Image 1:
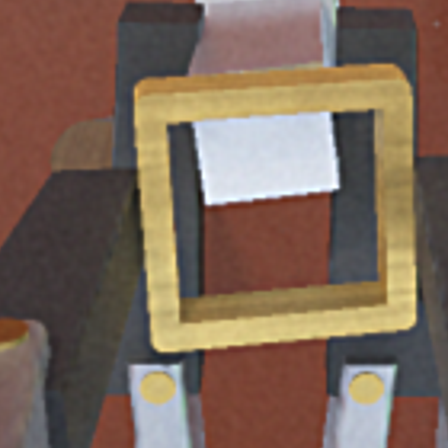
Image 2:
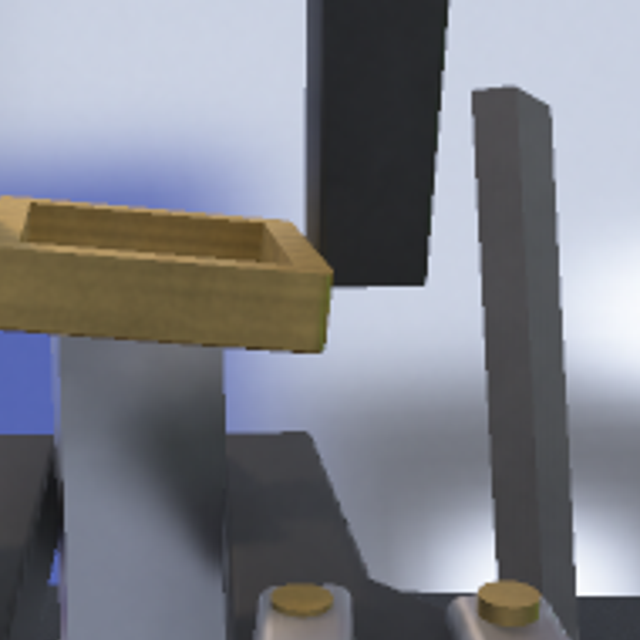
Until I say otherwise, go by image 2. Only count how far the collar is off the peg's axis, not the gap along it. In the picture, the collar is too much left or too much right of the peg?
Too much right

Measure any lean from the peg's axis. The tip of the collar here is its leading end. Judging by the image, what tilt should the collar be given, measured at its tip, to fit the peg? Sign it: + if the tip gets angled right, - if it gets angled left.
6°

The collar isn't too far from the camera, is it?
No, it isn't.
